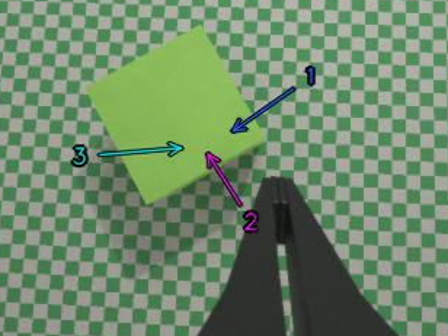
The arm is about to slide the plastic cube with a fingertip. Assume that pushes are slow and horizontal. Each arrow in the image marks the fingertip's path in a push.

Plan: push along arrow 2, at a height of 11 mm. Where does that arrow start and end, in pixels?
From [240, 205] to [208, 154]

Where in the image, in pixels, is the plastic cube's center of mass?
[183, 119]

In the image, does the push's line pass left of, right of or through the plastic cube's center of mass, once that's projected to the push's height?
Through it

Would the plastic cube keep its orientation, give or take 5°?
Yes.
